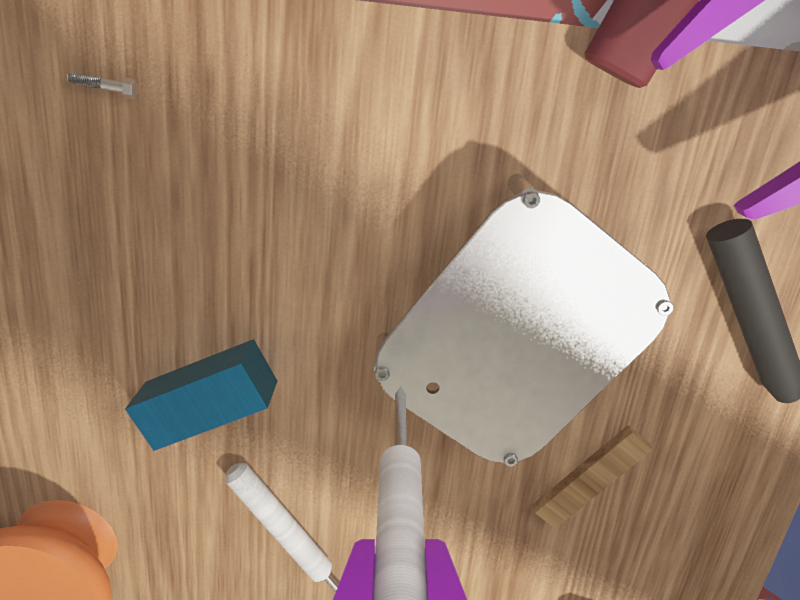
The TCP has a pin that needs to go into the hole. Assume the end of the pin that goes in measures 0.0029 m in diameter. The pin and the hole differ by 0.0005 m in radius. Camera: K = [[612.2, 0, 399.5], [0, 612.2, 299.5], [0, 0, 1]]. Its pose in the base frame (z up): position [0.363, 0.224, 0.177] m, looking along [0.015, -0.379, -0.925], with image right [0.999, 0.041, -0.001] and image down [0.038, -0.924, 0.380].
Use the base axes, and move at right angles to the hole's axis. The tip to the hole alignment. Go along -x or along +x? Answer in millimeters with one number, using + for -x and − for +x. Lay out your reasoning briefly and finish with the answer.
Move right ≈ 9.1 mm, along [1.00, 0.09, 0.00]
Move farther from the camera ≈ 5.9 mm, along [0.09, -1.00, 0.00]
x: 9.1 × 1.0 + 5.9 × 0.09 = 9.6 mm
Final answer: -9.6
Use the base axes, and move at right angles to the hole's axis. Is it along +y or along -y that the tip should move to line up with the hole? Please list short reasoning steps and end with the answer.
Move right ≈ 9.1 mm, along [1.00, 0.09, 0.00]
Move farther from the camera ≈ 5.9 mm, along [0.09, -1.00, 0.00]
y: 9.1 × 0.09 + 5.9 × -1.0 = -5.1 mm
Final answer: -y
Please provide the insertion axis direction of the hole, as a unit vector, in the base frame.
[0.00, 0.00, -1.00]
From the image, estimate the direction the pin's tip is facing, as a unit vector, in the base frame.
[0.00, 0.00, -1.00]
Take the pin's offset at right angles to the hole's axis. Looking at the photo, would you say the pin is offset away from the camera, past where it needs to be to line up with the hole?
No
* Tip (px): (400, 386)
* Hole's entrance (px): (432, 388)
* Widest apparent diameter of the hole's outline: 14 px
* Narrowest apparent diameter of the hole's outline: 12 px
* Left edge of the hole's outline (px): (426, 388)
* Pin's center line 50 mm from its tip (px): (400, 515)
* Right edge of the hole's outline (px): (439, 387)
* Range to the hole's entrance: 18.0 cm
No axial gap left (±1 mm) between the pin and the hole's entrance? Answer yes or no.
No
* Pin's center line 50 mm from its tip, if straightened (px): (400, 515)
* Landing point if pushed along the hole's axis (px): (400, 371)
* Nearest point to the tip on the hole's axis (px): (434, 403)
